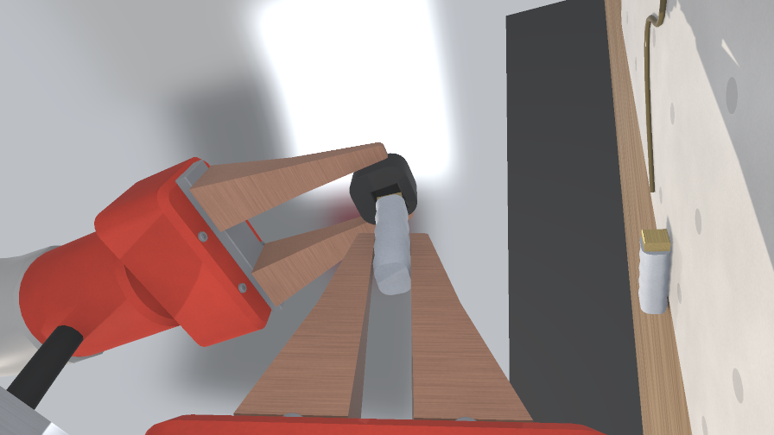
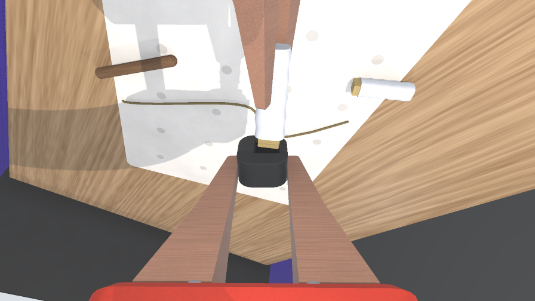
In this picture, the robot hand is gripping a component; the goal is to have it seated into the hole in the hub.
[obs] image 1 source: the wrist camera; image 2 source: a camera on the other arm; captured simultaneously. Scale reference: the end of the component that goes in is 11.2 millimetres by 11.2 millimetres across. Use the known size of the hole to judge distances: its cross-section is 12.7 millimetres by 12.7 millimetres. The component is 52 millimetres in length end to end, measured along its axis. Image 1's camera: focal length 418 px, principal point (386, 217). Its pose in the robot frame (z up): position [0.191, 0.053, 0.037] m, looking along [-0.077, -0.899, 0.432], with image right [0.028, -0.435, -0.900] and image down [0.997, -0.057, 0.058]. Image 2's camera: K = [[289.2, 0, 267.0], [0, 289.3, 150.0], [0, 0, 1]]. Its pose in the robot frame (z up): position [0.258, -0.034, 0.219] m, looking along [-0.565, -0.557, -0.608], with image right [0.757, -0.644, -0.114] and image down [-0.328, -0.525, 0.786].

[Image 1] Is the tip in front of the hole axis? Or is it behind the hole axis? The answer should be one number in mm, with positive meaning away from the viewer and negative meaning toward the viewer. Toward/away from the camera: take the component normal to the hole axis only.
1
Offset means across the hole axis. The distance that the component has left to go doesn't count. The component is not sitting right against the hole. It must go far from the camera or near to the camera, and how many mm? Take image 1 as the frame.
Near to the camera, by 1 mm.
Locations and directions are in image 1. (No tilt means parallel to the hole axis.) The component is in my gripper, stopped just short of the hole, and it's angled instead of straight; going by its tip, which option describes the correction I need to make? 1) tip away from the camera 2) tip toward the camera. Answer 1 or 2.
1
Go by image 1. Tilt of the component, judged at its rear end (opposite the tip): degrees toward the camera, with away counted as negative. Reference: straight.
-2°
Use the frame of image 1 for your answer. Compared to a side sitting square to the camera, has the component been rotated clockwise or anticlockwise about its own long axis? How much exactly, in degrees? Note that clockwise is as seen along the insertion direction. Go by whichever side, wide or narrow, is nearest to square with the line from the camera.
13° anticlockwise
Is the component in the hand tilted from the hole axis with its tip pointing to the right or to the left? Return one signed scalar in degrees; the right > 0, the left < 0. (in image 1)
-2
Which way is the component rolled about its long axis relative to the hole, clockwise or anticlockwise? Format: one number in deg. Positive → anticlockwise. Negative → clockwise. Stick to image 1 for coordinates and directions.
-9
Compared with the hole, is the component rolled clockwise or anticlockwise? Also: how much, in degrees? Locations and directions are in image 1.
9° clockwise
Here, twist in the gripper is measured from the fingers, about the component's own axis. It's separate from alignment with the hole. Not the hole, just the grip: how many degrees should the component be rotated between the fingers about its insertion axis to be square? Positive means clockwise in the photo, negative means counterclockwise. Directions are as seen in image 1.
13°
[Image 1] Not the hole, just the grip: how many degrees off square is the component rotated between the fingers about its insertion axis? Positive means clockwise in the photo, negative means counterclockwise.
-13°
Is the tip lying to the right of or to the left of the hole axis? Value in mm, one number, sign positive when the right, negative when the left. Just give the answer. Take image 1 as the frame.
1
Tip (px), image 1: (392, 204)
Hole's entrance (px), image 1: (389, 200)
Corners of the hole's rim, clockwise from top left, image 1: (371, 193), (397, 184), (407, 206), (382, 215)
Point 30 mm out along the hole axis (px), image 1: (387, 236)
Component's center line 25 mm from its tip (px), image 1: (392, 235)
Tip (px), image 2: (269, 142)
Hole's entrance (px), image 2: (266, 145)
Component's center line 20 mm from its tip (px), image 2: (271, 109)
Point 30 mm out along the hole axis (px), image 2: (266, 95)
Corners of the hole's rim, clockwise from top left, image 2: (255, 139), (278, 139), (278, 152), (254, 152)
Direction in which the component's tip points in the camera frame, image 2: [-0.03, 0.84, 0.55]
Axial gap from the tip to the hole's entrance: 2 mm
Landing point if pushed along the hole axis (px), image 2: (269, 145)
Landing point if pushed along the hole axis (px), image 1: (392, 202)
